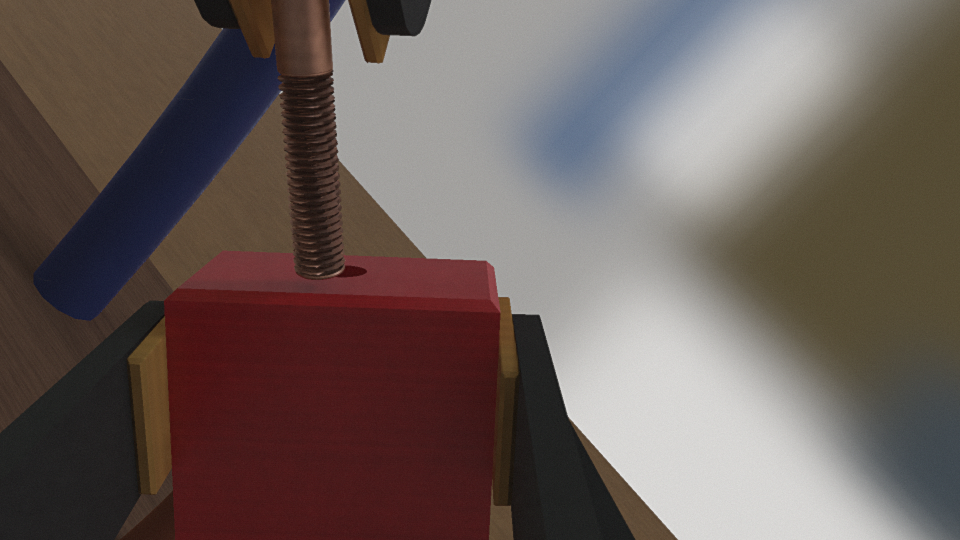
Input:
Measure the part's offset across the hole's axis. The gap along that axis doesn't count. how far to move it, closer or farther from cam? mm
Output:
farther, 7.9 mm

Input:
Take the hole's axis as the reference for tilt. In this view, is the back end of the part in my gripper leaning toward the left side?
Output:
Yes

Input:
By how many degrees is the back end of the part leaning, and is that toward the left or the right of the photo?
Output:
4°, toward the left.

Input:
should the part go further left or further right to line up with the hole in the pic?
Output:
further right

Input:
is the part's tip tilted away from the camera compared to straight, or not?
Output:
yes

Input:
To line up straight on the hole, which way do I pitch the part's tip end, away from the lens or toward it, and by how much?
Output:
Toward the lens, 12°
